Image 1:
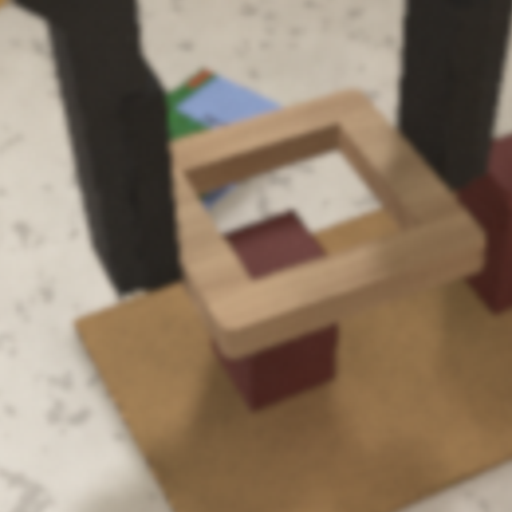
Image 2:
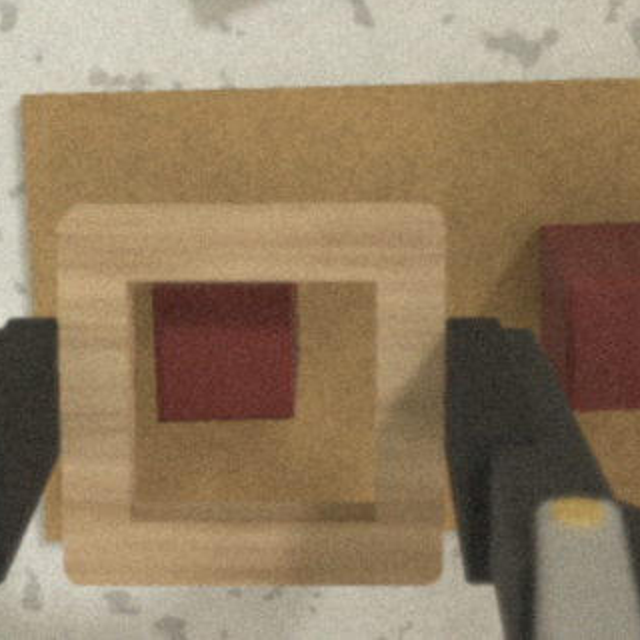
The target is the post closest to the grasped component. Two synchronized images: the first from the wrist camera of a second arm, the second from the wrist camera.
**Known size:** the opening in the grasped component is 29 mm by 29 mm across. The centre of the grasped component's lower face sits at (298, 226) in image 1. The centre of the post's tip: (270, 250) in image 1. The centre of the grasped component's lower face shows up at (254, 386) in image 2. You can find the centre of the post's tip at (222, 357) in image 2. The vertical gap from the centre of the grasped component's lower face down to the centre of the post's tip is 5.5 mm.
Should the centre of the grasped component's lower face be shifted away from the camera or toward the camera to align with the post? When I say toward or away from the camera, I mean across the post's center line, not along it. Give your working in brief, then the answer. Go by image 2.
Image 2: leading end at (254, 386), post at (222, 357)
Image 1: leading end at (298, 226), post at (270, 250)
Let g be the gap along the axis, d the offset away from image 2's camera, and s the offset to the right in image 2
s ≈ 4.5 mm
In image 2 it looks 2.6 mm out along the axis: 0.32 g + 0.95 d - 0.03 s = 2.6
In image 1 it looks 3.9 mm out along the axis: 0.7 g - 0.69 d + 0.17 s = 3.9
Solving: g = 5.5 mm, d = 1.0 mm
So: toward
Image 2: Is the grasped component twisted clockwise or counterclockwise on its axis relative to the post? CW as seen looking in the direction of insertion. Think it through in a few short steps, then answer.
Across its leading end, its midline runs from (68, 386) to (441, 386)
Matched to the post, that would run from (68, 391) to (441, 381)
So it's rolled about 2° clockwise
So: clockwise
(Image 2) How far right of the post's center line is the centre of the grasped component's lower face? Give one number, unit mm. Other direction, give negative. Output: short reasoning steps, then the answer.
Leading end at (254, 386), post at (222, 357)
Gap along the axis ≈ 5.5 mm
Pushed straight on, it lands at (257, 371)
Its miss has a component of 36.2 px right
Scale that way ≈ 8.11 px/mm
Offset = 36.2 / 8.11 = 4.5 mm
So: 4.5
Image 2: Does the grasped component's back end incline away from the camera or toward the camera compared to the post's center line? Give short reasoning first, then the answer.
If it were straight, the grasped component would be seen about 19° from end-on
It's seen about 17° from end-on
Its back end leans 19 - 17 = 2° toward the camera, so its leading end points away from the camera
So: toward
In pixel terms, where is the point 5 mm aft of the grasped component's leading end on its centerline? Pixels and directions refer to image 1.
(298, 203)
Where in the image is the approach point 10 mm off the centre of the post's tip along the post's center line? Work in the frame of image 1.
(270, 207)
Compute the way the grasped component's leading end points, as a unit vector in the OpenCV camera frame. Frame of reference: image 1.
[0.00, 0.67, 0.74]
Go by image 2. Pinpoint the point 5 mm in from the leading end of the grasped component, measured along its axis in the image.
(252, 398)
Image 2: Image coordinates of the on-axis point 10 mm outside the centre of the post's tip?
(217, 384)
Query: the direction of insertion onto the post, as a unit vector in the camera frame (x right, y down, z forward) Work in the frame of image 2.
[0.00, -0.17, 0.99]
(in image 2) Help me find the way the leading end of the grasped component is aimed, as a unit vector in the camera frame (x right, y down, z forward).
[0.00, -0.13, 0.99]
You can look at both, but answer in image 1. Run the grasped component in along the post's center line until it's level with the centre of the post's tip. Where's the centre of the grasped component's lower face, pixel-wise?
(298, 249)
